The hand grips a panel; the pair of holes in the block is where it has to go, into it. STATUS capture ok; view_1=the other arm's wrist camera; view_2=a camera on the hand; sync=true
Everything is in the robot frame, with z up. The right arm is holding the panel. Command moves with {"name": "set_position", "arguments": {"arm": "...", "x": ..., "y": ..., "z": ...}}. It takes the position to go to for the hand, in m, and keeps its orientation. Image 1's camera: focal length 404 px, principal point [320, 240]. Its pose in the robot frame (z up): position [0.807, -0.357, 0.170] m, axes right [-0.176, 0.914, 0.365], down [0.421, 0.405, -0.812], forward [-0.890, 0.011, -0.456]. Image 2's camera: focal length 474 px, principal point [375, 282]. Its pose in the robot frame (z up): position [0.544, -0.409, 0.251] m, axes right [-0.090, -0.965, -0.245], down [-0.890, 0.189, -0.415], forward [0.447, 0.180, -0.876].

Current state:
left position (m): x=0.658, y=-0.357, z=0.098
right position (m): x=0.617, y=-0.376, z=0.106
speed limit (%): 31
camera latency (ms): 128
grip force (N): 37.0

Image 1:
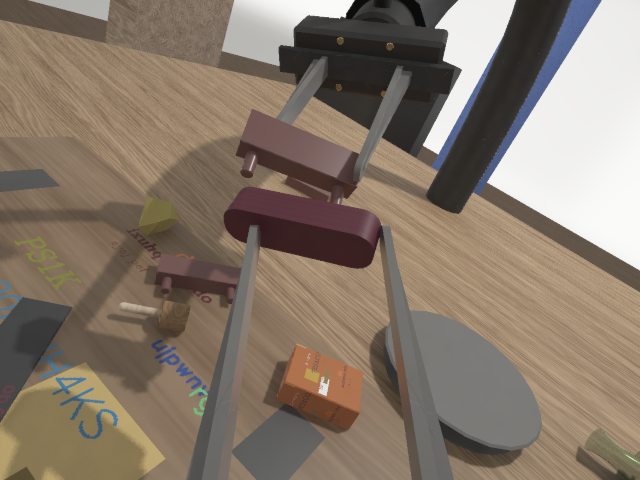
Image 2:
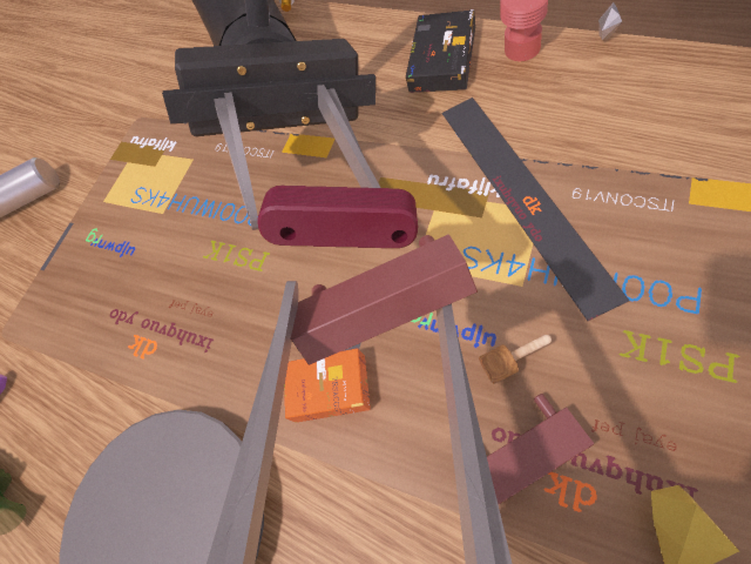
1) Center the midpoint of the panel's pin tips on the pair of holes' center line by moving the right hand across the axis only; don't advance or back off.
{"name": "set_position", "arguments": {"arm": "right", "x": 0.619, "y": -0.365, "z": 0.111}}
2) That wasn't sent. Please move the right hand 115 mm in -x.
{"name": "set_position", "arguments": {"arm": "right", "x": 0.502, "y": -0.376, "z": 0.106}}
